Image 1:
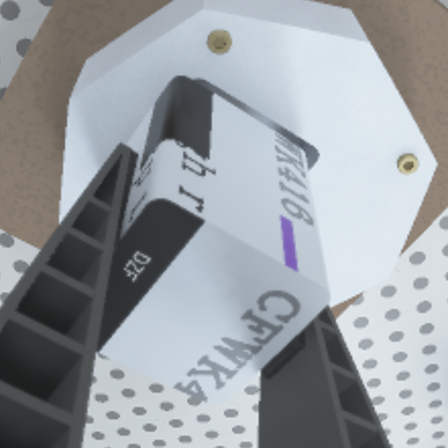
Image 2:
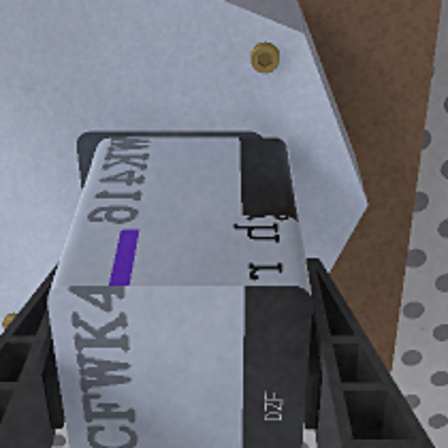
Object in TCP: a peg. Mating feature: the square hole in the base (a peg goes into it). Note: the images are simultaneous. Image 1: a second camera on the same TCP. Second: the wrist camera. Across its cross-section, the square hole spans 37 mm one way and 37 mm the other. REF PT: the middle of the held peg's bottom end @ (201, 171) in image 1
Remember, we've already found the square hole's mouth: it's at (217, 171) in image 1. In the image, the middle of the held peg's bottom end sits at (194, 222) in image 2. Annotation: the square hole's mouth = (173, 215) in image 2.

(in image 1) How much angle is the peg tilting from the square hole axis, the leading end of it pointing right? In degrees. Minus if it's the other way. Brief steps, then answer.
Leading end at (201, 171)
30 mm back along its center line: (195, 248)
If it were straight, that would be at (198, 250)
The difference has a component of 3.2 px left
At about 5.01 px/mm, that's 3.2 / 5.01 = 0.6 mm
Its back end leans asin(0.6 / 30) = 1° that way, so its leading end points right
So: 1
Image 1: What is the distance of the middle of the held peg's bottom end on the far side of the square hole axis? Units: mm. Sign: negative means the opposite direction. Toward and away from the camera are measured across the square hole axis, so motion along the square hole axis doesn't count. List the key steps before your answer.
Image 1: leading end at (201, 171), square hole at (217, 171)
Image 2: leading end at (194, 222), square hole at (173, 215)
Let g be the gap along the axis, d the offset away from image 1's camera, and s the offset to the right in image 1
s ≈ -3.9 mm
In image 1 it looks 0.0 mm out along the axis: 0.52 g + 0.85 d + 0.02 s = 0.0
In image 2 it looks 0.7 mm out along the axis: 0.49 g - 0.63 d + 0.6 s = 0.7
Solving: g = 3.5 mm, d = -2.1 mm
So: -2.1
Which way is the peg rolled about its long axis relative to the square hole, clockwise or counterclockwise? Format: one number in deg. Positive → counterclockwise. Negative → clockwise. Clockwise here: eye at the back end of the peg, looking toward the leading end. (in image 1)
-1
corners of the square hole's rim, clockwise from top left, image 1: (194, 73), (324, 152), (237, 254), (114, 189)
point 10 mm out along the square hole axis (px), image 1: (217, 194)
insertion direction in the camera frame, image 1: [-0.01, -0.56, 0.83]
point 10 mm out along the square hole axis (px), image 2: (169, 240)
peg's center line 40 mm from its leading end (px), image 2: (185, 347)
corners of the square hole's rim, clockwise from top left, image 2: (74, 131), (265, 131), (262, 289), (93, 288)
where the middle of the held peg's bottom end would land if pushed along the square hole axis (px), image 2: (195, 213)
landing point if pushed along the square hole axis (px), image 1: (201, 163)
